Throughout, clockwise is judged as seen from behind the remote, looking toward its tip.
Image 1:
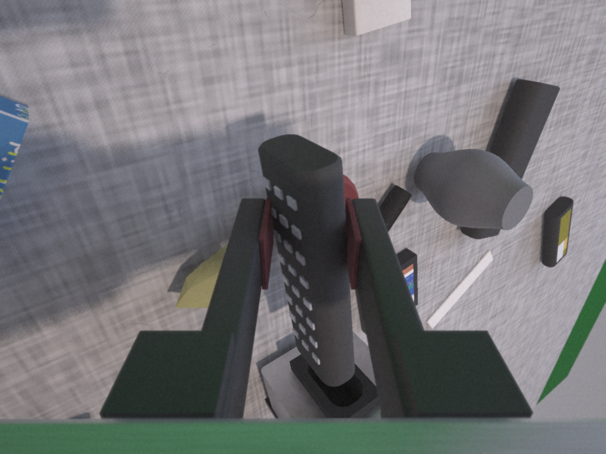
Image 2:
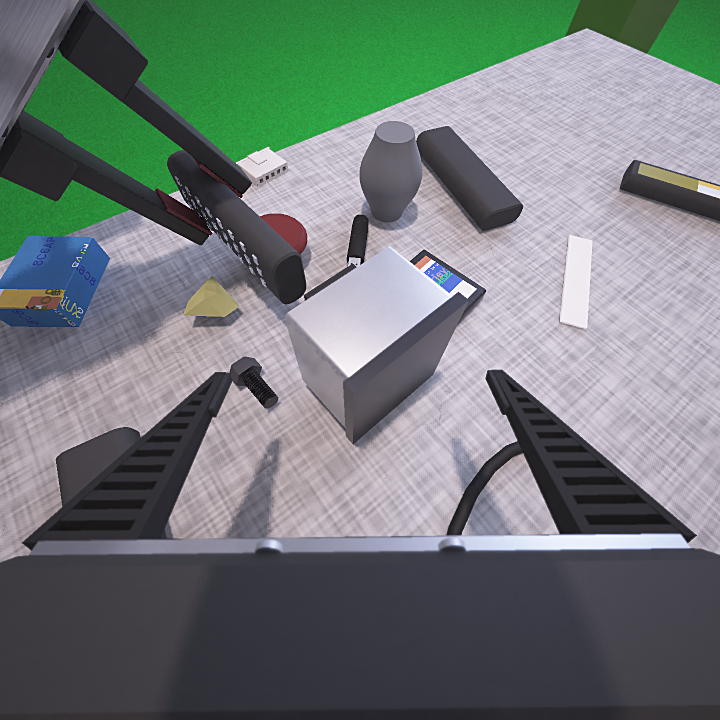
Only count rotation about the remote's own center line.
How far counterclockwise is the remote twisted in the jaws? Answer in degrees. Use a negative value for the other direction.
32

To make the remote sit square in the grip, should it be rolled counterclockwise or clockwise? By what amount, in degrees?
clockwise, 32 degrees
